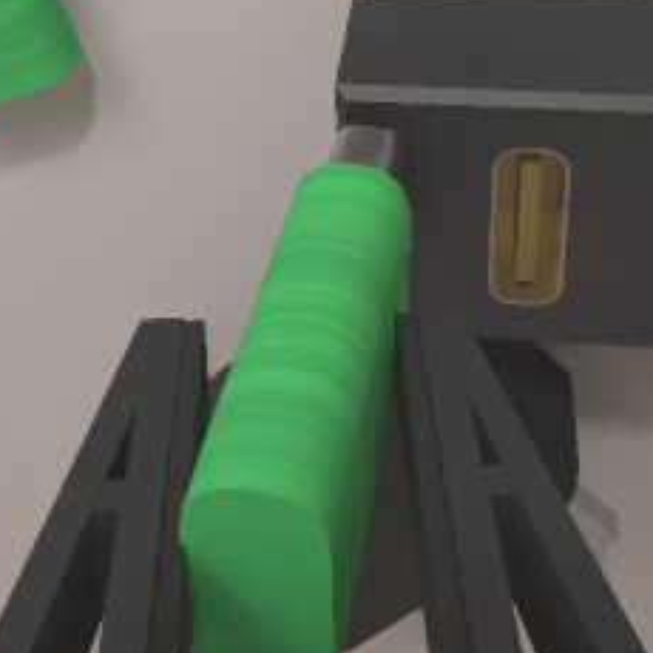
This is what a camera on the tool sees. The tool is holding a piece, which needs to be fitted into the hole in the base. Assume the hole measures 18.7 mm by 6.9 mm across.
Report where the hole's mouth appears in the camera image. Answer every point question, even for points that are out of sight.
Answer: (528, 229)
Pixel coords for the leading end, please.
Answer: (369, 203)
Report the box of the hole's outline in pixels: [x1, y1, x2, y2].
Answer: [491, 150, 567, 303]
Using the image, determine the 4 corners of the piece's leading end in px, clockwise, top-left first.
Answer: (335, 122), (402, 127), (401, 281), (338, 274)
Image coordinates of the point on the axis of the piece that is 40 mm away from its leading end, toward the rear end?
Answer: (280, 523)
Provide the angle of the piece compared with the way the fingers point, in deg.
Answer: 14 degrees
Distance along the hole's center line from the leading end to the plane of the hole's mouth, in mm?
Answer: 3.8 mm
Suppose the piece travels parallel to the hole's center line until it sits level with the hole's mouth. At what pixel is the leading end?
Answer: (372, 181)
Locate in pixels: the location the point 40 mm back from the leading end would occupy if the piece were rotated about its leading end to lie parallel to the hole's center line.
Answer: (325, 530)
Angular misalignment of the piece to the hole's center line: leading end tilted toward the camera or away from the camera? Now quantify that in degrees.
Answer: 0 degrees
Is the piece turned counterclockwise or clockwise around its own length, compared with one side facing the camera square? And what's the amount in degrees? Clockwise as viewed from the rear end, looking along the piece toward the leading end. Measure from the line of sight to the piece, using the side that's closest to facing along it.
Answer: counterclockwise, 13 degrees
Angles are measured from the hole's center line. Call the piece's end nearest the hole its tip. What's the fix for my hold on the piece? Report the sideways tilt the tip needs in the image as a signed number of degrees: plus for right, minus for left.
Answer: -5°
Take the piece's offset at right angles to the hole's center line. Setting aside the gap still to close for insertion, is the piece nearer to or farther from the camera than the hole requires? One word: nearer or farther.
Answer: nearer
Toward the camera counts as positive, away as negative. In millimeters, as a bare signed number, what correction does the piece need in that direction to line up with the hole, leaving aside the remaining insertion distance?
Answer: -4.7
